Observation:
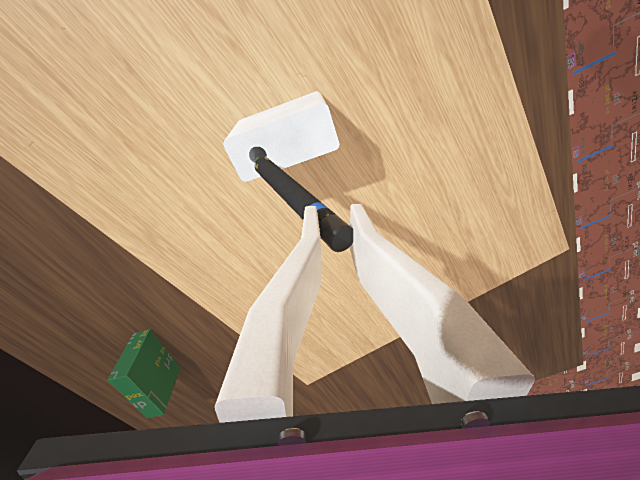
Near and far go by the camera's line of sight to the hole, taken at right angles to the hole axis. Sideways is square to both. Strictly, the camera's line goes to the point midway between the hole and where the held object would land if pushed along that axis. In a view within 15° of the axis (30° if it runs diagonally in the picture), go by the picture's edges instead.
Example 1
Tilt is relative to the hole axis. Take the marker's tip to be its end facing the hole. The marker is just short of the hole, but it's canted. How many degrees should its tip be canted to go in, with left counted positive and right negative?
-19°
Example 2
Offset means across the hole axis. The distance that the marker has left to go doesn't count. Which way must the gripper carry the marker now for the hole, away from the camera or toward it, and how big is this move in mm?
Toward the camera, 3 mm.
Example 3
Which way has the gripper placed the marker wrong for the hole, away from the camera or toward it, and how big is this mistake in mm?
Away from the camera, 3 mm.
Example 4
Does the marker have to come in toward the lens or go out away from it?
in
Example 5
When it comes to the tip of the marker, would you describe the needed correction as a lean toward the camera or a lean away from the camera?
Toward
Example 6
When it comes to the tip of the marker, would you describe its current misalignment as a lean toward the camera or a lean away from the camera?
Away
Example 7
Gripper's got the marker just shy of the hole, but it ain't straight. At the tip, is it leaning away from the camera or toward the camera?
Away
